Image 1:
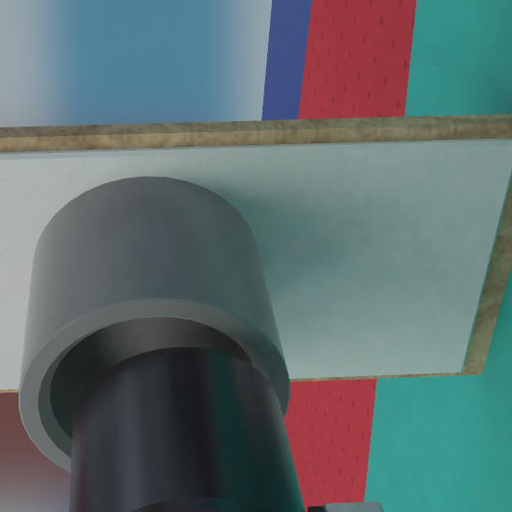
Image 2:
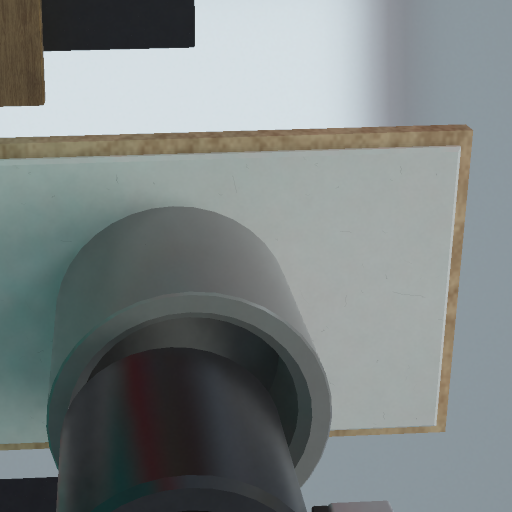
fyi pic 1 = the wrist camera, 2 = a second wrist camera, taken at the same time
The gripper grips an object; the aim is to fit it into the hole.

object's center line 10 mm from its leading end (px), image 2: (176, 484)
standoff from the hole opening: 0.6 cm
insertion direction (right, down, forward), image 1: [-0.05, -0.52, 0.85]
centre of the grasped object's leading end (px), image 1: (177, 426)
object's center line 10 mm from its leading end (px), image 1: (181, 472)
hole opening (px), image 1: (155, 403)
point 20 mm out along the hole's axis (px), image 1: (161, 498)
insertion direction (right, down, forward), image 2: [-0.05, -0.30, 0.95]
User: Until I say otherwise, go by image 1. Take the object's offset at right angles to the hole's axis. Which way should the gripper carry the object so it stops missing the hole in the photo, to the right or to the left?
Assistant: It should carry it to the left.
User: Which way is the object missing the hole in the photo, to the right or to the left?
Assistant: It's missing it to the right.
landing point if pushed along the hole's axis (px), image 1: (175, 402)
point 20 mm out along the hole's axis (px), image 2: (202, 501)
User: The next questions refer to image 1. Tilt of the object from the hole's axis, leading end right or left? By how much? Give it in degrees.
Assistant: left, 0.1°
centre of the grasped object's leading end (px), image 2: (171, 443)
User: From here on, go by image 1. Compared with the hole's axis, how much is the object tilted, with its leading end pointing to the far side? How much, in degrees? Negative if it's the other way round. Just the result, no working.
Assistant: 2.1
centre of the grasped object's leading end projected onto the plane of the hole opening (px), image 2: (168, 423)
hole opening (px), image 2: (190, 422)
